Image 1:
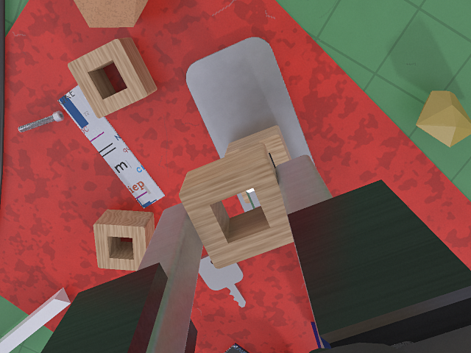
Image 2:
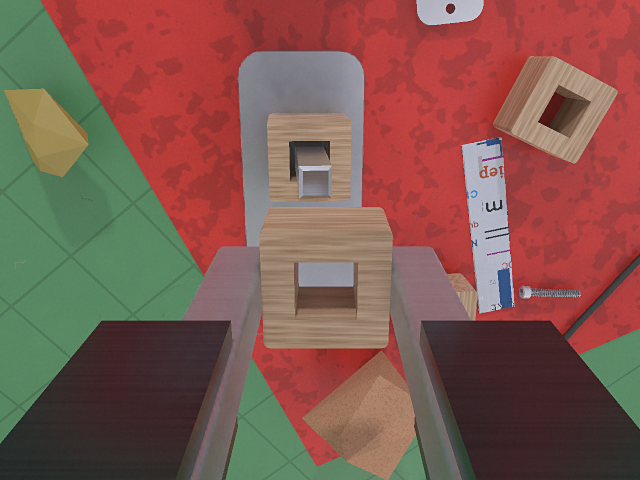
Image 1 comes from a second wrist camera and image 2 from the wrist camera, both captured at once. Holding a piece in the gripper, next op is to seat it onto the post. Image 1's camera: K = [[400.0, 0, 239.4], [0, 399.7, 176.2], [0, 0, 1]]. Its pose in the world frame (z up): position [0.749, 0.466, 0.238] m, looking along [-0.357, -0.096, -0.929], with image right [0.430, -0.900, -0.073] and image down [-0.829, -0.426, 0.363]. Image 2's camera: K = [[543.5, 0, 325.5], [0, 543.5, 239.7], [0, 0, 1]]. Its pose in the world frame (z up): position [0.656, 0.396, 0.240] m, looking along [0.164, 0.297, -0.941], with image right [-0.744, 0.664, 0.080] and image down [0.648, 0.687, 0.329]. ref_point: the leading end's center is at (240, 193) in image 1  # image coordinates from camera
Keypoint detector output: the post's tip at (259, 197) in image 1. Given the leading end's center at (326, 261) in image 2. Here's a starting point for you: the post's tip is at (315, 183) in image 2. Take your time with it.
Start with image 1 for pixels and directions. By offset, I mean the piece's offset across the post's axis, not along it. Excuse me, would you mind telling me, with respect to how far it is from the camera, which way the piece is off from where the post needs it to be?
Too near the camera
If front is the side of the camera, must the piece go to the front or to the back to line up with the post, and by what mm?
To the back, 14.0 mm.
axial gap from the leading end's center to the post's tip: 29.8 mm
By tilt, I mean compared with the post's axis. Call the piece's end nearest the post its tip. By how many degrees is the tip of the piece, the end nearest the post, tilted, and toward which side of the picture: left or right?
4° to the left
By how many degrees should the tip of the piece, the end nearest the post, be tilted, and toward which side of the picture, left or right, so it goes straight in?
4° to the right
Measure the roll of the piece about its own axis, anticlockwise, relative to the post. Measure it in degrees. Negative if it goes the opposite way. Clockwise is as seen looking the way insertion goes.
0
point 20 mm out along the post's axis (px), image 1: (258, 216)
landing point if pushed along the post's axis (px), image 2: (319, 229)
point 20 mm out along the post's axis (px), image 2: (319, 198)
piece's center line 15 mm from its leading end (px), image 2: (326, 281)
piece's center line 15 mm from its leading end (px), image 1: (240, 209)
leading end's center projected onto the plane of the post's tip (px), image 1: (244, 168)
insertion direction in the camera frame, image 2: [-0.08, -0.33, 0.94]
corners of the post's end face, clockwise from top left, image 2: (302, 170), (328, 170), (328, 195), (303, 195)
